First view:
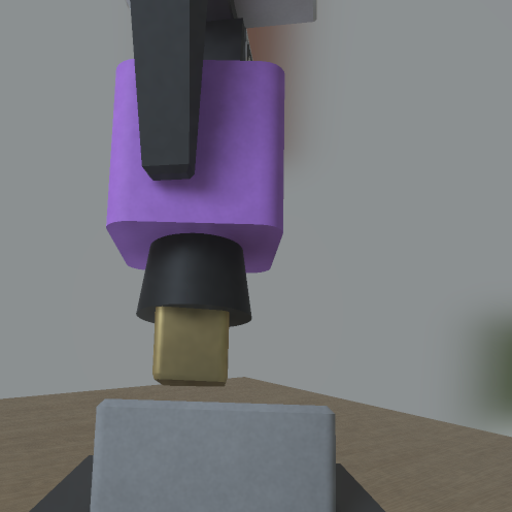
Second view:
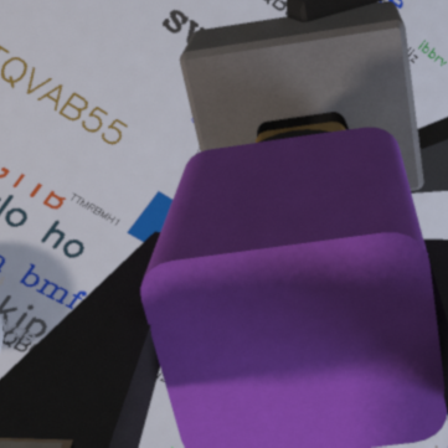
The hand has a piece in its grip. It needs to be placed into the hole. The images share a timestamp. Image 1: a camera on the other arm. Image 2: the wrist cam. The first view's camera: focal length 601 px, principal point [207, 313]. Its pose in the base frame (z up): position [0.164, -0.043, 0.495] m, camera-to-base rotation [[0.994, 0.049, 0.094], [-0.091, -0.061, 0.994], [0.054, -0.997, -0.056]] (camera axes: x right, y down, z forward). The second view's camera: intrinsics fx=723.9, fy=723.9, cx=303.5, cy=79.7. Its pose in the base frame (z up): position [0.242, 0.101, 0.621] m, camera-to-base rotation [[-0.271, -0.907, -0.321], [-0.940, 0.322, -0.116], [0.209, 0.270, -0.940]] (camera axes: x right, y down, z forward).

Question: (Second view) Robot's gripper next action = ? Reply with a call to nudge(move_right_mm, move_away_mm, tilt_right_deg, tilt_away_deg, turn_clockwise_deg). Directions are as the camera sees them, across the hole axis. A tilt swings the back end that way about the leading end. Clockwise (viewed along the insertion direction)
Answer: nudge(0.0, 0.0, 0, 0, 0)

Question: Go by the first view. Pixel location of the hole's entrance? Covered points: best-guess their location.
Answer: [191, 404]

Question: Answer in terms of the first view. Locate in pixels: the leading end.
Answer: [191, 383]

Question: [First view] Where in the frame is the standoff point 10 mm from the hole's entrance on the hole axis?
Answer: [192, 358]

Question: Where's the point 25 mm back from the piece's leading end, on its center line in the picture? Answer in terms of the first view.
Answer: [195, 272]

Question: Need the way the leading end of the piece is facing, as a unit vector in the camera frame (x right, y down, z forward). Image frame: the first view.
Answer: [-0.03, 0.98, -0.17]

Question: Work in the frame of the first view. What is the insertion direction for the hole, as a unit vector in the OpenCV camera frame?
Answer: [-0.03, 0.98, -0.17]

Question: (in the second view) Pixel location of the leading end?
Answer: [304, 155]

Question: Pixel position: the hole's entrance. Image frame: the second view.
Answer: [304, 147]

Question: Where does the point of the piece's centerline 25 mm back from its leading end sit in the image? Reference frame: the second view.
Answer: [302, 212]

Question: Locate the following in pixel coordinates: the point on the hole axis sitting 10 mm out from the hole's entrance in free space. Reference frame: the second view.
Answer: [304, 166]

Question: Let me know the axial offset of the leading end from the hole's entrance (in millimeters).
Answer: 4.6

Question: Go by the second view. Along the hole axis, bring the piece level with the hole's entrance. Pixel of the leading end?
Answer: [304, 147]

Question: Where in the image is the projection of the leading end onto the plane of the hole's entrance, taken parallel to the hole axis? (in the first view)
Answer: [191, 404]
